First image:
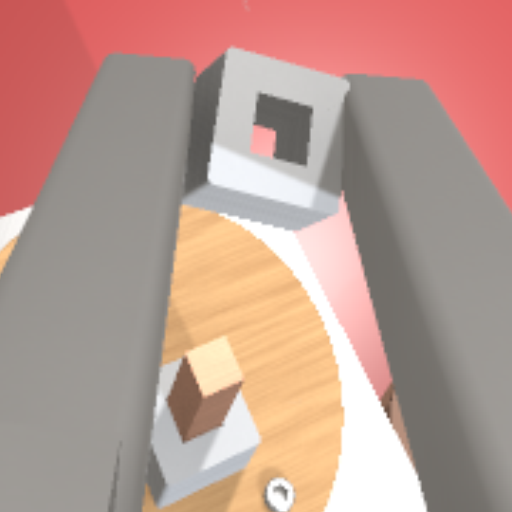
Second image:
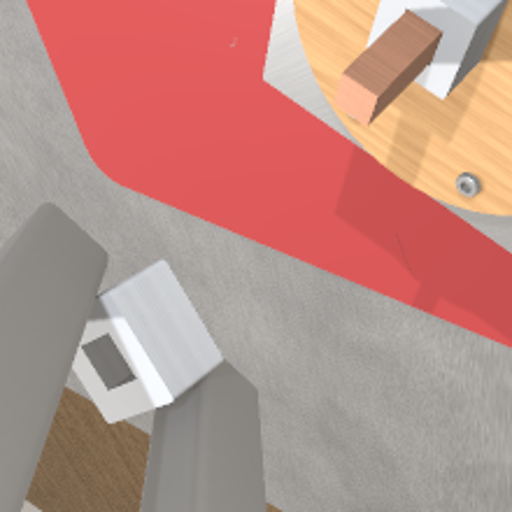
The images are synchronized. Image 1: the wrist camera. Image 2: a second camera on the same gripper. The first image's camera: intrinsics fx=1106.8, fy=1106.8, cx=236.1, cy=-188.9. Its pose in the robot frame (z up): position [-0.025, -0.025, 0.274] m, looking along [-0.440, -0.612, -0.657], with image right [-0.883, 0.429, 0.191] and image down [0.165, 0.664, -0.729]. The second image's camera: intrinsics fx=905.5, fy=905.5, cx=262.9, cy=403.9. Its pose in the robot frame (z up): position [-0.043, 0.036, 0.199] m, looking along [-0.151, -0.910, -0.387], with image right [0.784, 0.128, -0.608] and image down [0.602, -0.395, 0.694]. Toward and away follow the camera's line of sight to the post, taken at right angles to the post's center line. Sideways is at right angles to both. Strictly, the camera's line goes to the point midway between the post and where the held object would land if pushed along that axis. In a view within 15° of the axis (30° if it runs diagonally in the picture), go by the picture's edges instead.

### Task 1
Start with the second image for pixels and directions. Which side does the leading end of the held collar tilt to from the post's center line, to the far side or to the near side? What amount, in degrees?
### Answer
17 deg to the far side
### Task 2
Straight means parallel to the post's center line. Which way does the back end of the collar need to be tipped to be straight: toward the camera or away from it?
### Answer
The back end needs to be tipped away from the camera.
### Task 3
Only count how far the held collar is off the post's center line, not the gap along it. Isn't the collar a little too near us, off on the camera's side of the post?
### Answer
No
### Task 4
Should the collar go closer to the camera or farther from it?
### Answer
Closer
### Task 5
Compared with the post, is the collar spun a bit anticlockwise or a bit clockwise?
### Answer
clockwise
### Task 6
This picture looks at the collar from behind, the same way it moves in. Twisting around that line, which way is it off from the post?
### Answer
Clockwise.
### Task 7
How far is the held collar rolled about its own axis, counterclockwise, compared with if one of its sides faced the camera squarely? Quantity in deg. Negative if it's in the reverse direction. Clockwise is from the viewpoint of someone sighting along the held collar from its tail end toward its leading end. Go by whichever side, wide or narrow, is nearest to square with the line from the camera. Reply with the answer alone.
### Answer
-6
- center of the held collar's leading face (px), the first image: [246, 151]
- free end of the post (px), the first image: [214, 365]
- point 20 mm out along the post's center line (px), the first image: [240, 308]
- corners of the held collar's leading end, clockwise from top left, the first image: [196, 73], [312, 105], [299, 233], [174, 203]
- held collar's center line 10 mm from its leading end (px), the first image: [276, 132]
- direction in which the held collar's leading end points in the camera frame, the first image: [-0.36, 0.48, 0.80]
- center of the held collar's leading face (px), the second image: [162, 325]
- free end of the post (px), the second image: [355, 100]
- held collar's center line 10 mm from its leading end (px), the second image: [116, 356]
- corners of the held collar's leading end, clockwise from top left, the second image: [101, 292], [165, 256], [226, 360], [159, 386]
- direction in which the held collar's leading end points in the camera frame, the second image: [0.57, -0.50, 0.65]
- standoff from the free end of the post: 47 mm
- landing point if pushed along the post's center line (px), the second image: [344, 140]
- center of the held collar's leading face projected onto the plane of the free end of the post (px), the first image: [187, 309]
